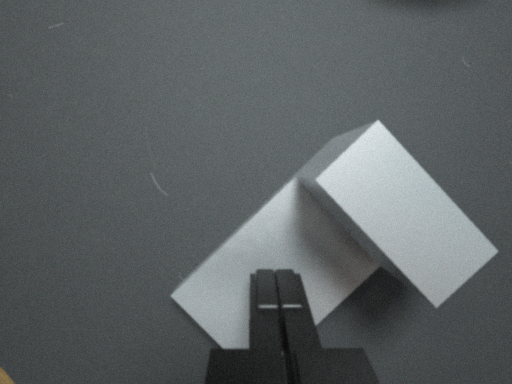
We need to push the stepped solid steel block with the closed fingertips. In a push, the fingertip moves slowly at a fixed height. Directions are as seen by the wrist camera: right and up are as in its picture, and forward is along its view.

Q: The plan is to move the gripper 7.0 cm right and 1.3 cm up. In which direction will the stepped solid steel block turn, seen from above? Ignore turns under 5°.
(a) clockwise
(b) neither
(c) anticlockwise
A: c

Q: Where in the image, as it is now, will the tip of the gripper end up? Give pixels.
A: (427, 259)

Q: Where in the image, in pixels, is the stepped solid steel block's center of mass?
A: (332, 235)
